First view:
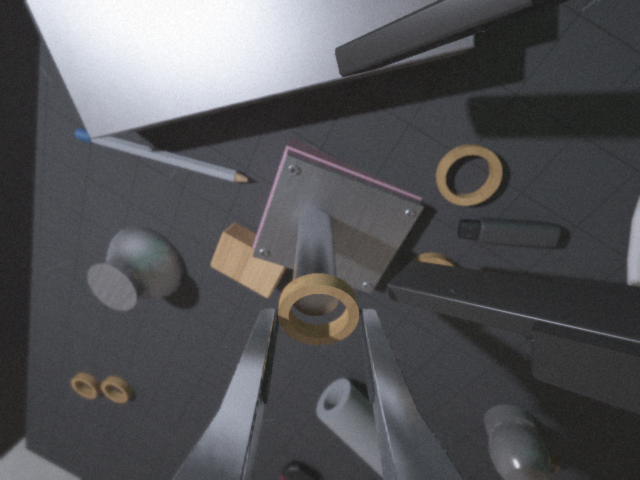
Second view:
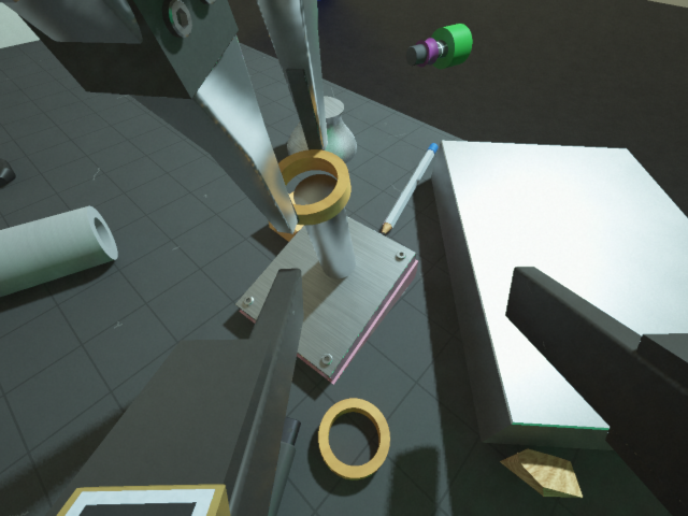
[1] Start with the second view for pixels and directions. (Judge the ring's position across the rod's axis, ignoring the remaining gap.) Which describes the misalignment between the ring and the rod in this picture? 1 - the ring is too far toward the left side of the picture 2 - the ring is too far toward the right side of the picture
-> 1
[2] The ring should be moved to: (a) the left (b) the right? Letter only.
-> b
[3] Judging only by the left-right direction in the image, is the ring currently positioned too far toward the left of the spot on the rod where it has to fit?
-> Yes
